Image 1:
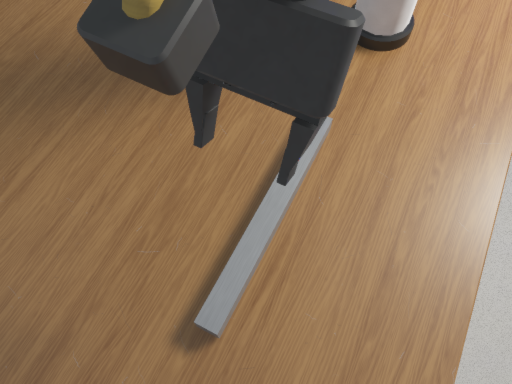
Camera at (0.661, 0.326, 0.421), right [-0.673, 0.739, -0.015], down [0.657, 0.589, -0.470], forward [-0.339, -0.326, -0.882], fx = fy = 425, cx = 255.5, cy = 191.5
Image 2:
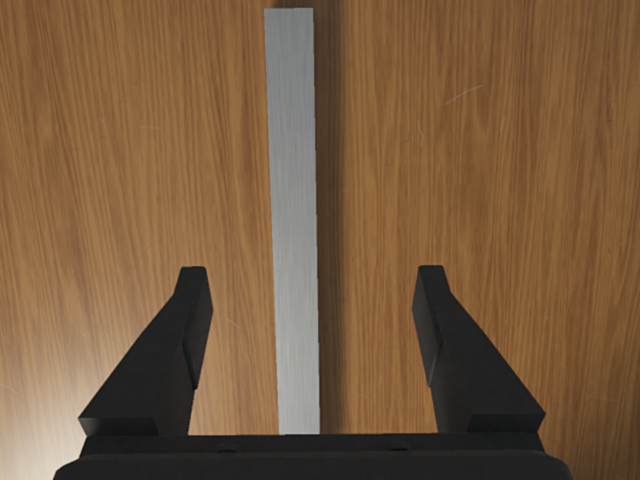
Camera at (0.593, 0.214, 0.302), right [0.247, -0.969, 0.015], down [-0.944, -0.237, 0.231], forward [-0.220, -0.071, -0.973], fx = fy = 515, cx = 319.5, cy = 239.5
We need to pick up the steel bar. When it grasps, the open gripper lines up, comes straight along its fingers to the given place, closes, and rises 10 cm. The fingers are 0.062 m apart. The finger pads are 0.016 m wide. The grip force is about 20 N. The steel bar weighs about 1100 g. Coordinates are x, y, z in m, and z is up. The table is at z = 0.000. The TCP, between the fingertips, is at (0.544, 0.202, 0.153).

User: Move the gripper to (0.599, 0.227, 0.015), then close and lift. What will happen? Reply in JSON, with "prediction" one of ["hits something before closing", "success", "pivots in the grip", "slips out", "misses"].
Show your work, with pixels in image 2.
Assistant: Open fingertips: (233, 101) and (348, 101)
Their height above the table: 0.015 m
Way in: clear.
The fingers overlap it by 0.010 m from their tips.
Width at the pads: 0.024 m
Once gripped, the pads press on it head-on.
Weight: about 1100 g
Center of mass: (295, 262)
That's more twist than the pads can resist.
Answer: {"prediction": "pivots in the grip"}

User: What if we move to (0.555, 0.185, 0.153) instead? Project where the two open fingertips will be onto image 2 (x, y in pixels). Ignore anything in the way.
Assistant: (273, 268) and (478, 267)

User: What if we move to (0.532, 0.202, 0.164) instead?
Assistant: (194, 341) and (409, 339)
